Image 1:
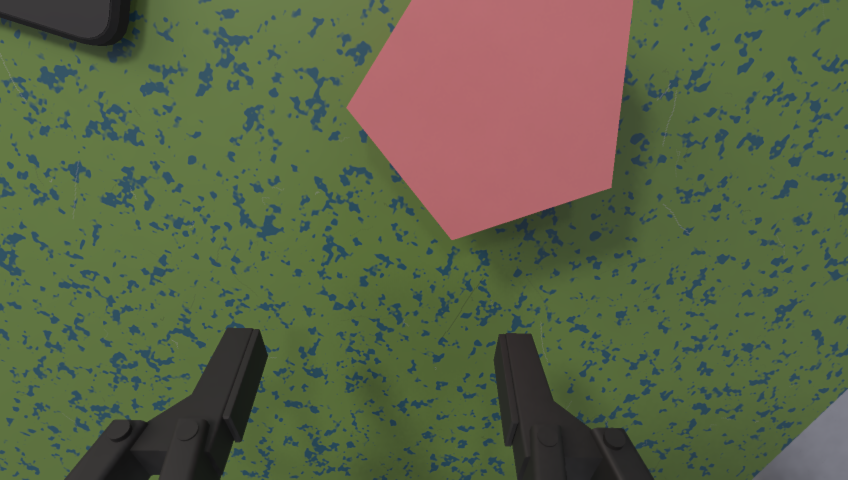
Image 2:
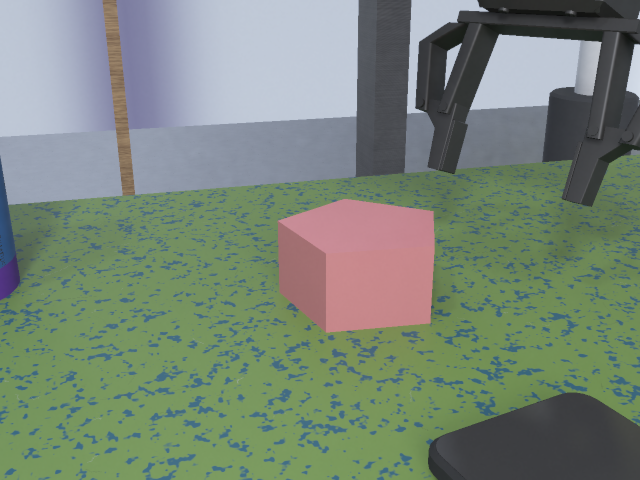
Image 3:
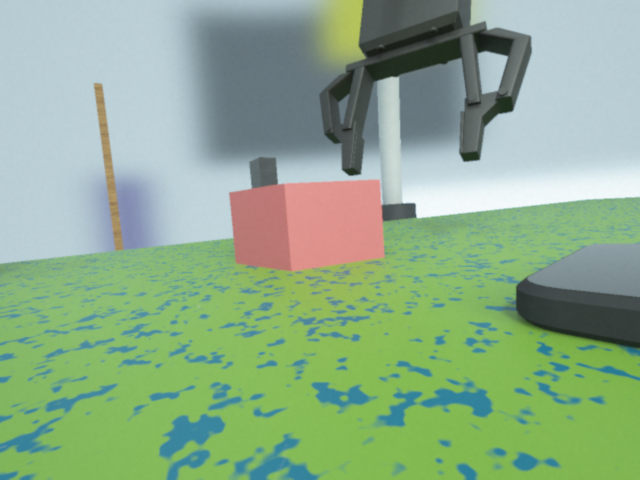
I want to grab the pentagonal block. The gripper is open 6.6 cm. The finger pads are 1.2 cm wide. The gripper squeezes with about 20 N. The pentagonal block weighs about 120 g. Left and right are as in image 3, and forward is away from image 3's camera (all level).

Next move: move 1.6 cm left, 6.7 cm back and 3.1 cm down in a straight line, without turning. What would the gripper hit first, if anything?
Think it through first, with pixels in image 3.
Path of the gripper's tip: [405, 165] to [408, 221]
Height above the table: 4.7 cm to 1.6 cm
After 3.1 cm, a finger hits the pentagonal block at [349, 187].
Answer: The pentagonal block
